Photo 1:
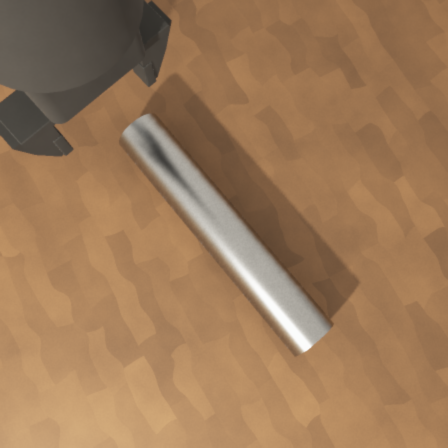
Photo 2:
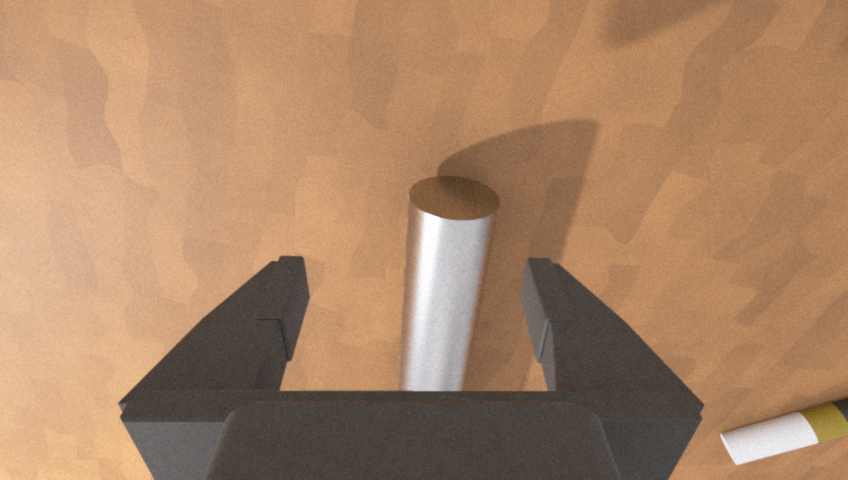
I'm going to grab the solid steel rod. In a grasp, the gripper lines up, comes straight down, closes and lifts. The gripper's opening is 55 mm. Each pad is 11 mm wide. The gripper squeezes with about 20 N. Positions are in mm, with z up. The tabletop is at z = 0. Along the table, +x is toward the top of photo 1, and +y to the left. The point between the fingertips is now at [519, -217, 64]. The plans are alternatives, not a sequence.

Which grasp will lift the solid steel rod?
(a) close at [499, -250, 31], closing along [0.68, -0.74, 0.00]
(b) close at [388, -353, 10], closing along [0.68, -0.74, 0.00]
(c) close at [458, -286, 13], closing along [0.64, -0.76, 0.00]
(c)

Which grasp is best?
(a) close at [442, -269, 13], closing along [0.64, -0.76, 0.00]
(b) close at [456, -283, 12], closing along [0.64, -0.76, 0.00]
(b)

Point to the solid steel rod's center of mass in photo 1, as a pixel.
[222, 230]

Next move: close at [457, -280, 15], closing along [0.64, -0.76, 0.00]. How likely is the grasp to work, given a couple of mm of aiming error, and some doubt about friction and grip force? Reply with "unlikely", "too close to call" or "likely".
likely
